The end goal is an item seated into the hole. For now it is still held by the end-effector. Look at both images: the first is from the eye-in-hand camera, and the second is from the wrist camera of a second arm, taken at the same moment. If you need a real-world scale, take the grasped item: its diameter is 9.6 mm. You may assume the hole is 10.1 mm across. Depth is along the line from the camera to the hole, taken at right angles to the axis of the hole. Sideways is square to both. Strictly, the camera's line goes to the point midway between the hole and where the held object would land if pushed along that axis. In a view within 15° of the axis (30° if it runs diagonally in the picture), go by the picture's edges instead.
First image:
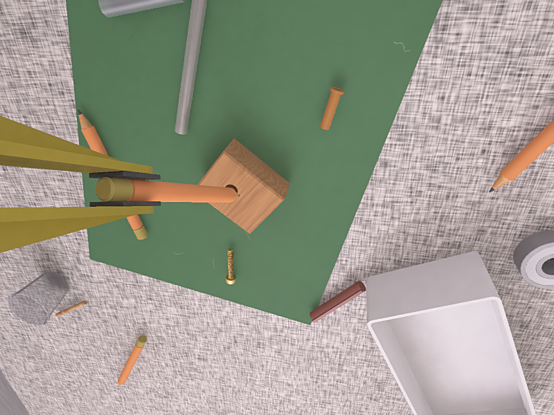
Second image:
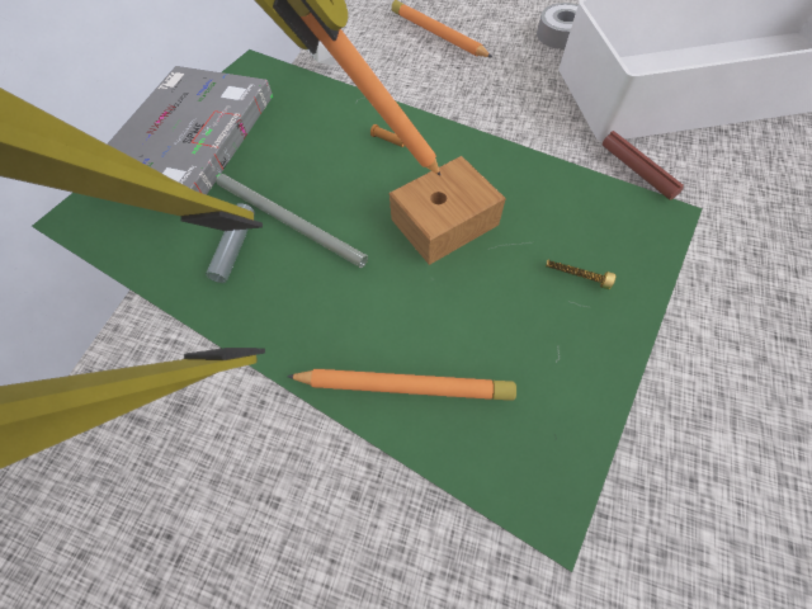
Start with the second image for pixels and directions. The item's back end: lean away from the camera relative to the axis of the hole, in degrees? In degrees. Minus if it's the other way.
-5
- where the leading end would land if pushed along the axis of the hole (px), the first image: [242, 189]
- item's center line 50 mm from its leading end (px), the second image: [391, 113]
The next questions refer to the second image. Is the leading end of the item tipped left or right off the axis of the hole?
right
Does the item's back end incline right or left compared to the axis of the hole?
left
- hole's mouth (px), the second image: [438, 198]
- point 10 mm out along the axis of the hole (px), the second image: [439, 185]
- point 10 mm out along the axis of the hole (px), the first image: [226, 197]
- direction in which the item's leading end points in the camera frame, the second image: [0.55, 0.37, 0.75]
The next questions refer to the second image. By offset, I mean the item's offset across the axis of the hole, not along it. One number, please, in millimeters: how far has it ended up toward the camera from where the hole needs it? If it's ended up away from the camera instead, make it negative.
-9.1 mm
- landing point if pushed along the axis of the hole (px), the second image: [439, 186]
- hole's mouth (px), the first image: [231, 190]
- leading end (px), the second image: [440, 175]
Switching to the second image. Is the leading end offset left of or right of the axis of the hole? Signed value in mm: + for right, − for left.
0.2
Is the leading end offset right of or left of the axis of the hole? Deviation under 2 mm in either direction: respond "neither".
neither
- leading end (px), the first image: [239, 195]
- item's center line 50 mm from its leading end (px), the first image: [200, 193]
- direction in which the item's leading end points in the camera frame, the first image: [0.34, -0.01, 0.94]
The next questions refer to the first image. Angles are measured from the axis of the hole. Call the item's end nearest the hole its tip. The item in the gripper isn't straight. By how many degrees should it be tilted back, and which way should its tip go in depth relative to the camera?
21°, tip toward the camera
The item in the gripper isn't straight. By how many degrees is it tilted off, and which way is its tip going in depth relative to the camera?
21°, tip away from the camera
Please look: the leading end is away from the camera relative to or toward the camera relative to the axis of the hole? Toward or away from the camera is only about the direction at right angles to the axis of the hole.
toward
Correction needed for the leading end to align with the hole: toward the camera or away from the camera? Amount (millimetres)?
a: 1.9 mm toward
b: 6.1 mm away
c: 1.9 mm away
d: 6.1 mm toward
b
